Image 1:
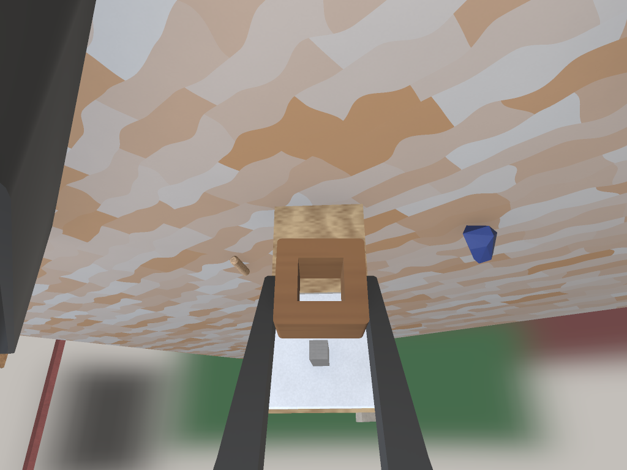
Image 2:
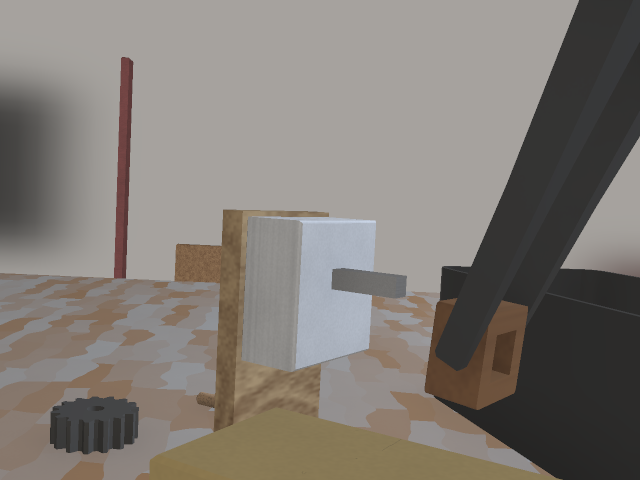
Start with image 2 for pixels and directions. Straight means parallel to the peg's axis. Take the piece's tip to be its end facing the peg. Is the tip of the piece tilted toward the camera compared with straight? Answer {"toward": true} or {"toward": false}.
{"toward": false}

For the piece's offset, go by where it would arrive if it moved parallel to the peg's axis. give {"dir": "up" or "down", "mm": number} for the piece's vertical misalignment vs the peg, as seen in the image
{"dir": "down", "mm": 13.4}

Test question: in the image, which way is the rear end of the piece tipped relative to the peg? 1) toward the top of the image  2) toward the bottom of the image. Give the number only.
2

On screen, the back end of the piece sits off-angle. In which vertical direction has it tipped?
Down
